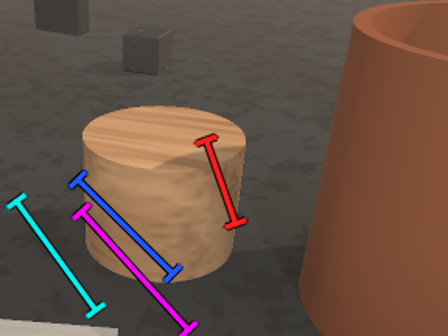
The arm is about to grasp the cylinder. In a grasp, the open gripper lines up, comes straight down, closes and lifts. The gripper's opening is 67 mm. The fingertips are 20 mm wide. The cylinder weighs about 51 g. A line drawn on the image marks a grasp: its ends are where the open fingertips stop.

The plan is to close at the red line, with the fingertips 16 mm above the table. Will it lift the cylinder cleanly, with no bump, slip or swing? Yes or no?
No
